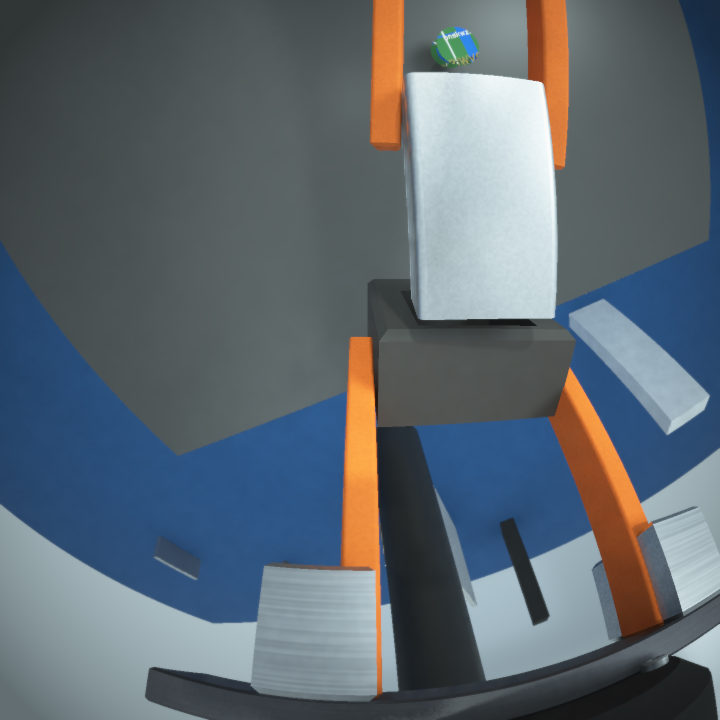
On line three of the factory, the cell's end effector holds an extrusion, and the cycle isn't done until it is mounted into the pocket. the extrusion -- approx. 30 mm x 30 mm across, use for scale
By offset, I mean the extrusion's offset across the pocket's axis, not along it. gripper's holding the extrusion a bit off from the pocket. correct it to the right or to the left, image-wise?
to the left
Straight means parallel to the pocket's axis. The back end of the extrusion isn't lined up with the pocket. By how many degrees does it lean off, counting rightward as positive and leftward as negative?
-5°
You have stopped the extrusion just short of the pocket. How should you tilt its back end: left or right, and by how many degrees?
Right, 5°
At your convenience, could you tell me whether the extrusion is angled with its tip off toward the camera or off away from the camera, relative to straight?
Toward
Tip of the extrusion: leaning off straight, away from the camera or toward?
Toward
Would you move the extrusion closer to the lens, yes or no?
No
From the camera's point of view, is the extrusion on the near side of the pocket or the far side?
The near side.
